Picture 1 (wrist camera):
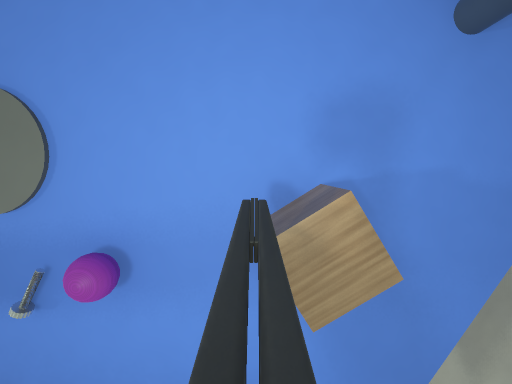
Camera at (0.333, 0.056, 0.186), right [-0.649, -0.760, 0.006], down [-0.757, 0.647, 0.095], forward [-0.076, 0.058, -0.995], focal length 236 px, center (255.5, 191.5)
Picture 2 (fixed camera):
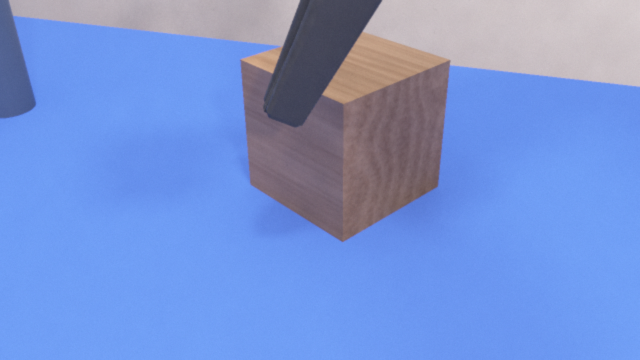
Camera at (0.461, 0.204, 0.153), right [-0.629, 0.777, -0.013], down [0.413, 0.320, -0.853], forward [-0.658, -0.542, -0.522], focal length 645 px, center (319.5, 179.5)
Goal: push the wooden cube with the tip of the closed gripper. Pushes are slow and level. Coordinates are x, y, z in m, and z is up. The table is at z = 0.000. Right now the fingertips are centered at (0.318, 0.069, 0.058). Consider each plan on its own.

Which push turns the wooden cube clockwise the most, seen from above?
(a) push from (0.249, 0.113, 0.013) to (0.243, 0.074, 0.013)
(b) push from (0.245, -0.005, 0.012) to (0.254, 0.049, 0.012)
(b)

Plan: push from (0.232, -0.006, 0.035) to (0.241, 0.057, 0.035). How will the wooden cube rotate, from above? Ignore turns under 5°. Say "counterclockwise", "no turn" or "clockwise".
clockwise

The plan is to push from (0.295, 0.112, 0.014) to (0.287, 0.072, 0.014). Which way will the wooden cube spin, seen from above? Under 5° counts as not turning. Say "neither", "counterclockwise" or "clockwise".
clockwise

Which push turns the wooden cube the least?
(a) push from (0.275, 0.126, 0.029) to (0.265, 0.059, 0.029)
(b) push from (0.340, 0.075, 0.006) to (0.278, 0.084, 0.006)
(a)
